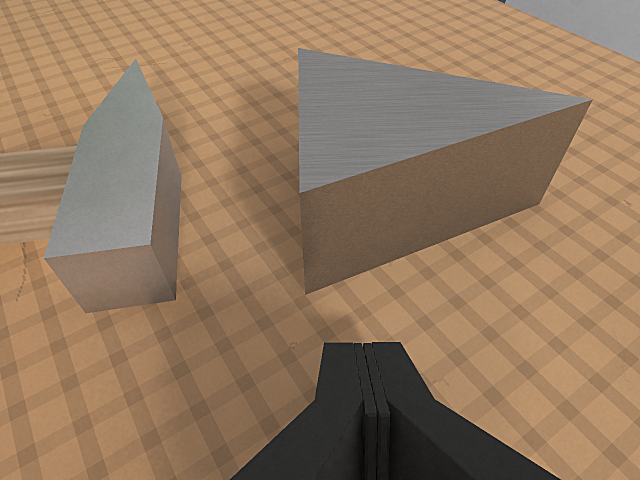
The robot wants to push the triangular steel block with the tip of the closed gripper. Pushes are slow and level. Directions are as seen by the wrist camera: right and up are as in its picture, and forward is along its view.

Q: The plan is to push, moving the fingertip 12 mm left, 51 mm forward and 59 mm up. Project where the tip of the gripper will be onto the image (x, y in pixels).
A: [315, 176]

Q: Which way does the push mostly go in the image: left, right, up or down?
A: up

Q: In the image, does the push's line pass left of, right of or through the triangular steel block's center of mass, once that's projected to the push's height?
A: Left of it

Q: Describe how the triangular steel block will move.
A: It slides, and turns clockwise by about 55° (seen from above).
